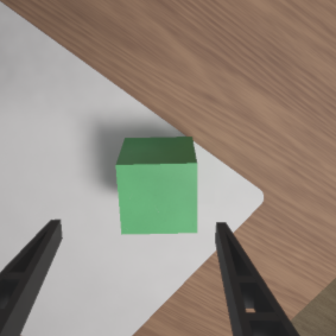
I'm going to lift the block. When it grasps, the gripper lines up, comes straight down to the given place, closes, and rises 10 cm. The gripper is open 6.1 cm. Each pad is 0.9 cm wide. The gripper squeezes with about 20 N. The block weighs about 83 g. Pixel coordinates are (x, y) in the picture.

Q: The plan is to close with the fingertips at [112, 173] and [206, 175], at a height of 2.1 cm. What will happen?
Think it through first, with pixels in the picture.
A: Way in: clear.
The fingers overlap it by 2.0 cm from their tips.
Width at the pads: 4.6 cm
Once gripped, the pads press on it head-on.
Weight: about 83 g
Center of mass: [158, 182], 0.6 cm horizontally from the middle of where it's gripped
The pads can hold that.
Answer: It's held firmly, and lifts cleanly.
